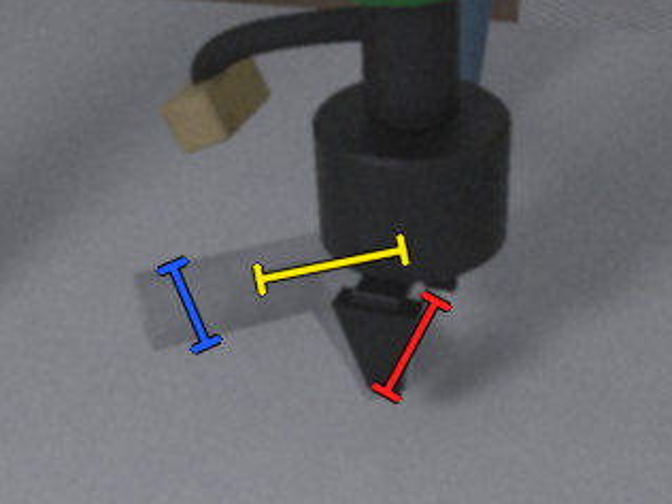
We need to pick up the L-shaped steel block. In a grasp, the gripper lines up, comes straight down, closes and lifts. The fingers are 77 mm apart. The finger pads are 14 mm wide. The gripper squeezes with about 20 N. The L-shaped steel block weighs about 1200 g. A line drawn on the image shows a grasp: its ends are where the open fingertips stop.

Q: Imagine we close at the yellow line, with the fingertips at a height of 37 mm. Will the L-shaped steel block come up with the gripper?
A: No.
